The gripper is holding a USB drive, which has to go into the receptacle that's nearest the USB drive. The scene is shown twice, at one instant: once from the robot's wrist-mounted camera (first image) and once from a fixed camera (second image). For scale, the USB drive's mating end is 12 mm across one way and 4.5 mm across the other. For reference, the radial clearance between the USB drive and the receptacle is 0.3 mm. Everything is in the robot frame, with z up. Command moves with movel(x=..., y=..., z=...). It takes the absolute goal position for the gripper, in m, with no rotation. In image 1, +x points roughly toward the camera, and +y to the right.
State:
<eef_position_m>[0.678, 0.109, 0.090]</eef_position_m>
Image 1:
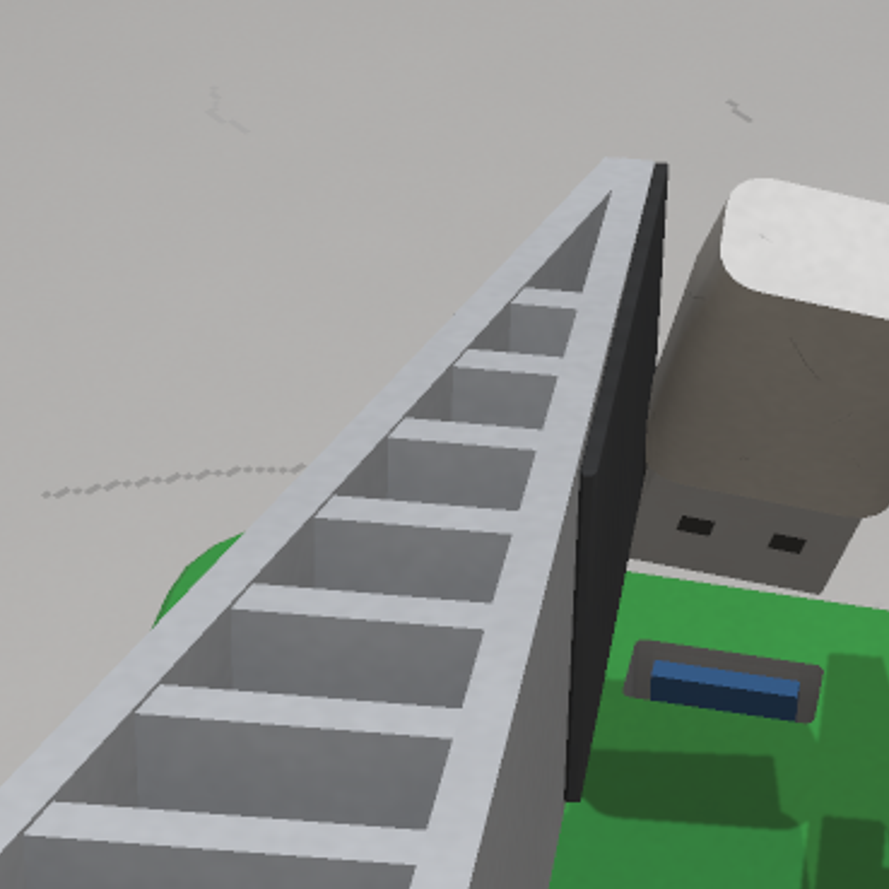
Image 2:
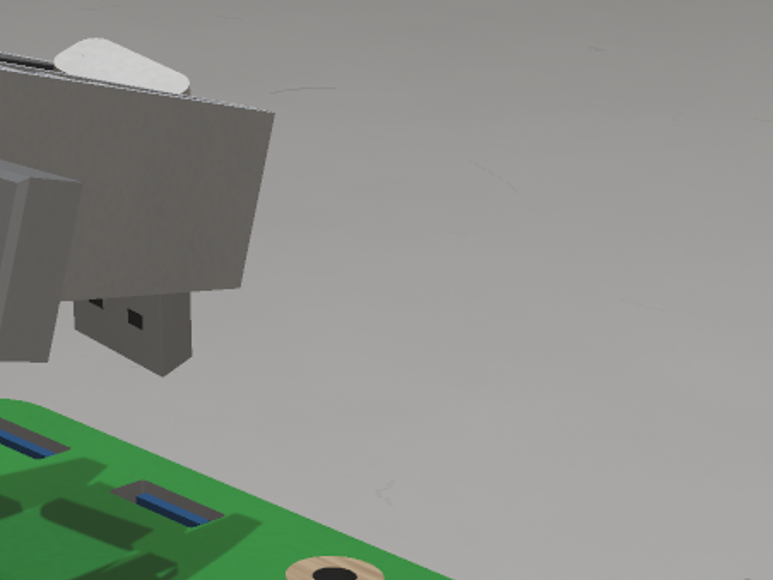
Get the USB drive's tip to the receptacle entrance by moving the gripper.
movel(x=0.673, y=0.109, z=0.072)
